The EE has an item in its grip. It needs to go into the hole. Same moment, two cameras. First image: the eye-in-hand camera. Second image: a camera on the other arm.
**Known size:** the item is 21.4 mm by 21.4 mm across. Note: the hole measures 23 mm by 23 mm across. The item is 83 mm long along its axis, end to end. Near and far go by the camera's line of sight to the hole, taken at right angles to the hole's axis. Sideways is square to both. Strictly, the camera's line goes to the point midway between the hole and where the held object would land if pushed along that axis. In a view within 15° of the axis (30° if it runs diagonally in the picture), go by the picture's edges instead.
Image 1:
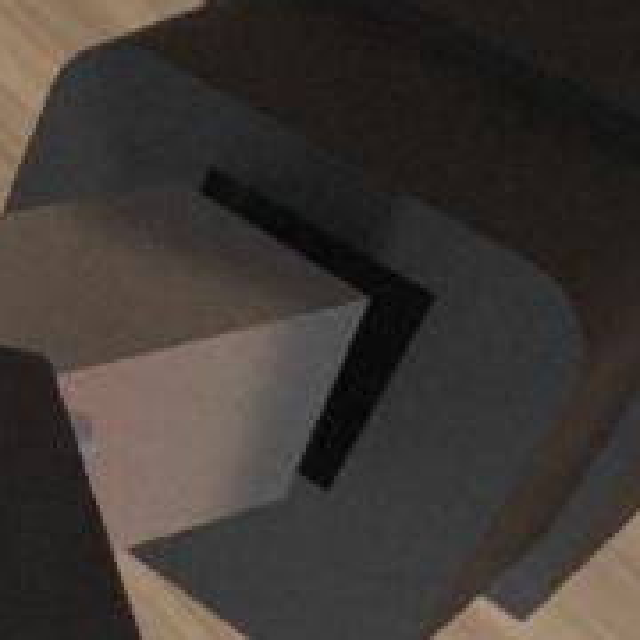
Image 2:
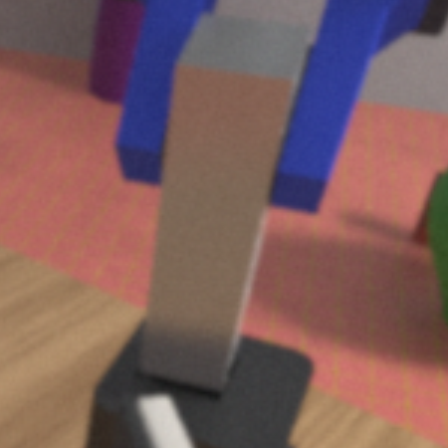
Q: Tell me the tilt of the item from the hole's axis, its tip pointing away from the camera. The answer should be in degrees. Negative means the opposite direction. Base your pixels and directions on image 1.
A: -5
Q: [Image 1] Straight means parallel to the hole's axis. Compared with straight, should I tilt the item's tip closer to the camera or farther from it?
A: Farther from the camera.
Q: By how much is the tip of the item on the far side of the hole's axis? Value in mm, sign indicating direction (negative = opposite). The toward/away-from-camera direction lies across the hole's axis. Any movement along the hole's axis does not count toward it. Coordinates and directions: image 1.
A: 0.5
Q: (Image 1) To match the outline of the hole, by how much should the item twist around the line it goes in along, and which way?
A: Clockwise, 5°.
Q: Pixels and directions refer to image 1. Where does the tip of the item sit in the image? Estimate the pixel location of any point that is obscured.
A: [232, 337]
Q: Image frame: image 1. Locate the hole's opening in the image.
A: [269, 328]
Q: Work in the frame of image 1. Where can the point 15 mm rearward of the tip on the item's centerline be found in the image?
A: [119, 365]
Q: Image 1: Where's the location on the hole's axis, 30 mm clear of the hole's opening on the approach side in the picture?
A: [96, 432]
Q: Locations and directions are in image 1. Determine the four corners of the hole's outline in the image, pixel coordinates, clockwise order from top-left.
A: [210, 164], [437, 295], [327, 492], [122, 357]
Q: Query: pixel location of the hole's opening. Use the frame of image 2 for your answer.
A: [187, 366]
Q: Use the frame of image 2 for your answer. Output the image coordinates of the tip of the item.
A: [189, 352]
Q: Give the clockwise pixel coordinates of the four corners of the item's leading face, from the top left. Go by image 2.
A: [160, 317], [239, 335], [221, 391], [138, 371]
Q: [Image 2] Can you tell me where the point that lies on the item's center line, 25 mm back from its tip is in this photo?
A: [203, 279]
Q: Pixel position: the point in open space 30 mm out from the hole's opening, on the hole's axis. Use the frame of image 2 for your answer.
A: [211, 266]
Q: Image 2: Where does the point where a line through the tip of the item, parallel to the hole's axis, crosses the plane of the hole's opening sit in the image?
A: [185, 368]
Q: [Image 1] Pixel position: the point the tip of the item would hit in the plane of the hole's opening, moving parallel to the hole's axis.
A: [258, 321]
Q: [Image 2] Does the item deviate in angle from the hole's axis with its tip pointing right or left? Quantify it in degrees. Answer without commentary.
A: 2° right
